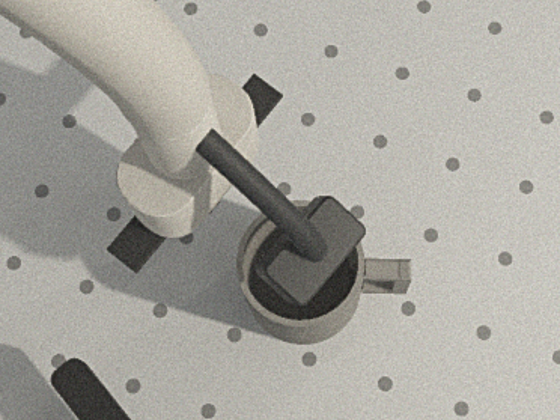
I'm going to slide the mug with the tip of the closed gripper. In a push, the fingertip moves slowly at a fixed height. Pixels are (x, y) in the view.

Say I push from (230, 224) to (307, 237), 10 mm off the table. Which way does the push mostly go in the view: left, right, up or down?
right

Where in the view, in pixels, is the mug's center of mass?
(312, 277)

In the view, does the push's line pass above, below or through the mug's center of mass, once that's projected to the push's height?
Above it

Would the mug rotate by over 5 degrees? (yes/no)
yes
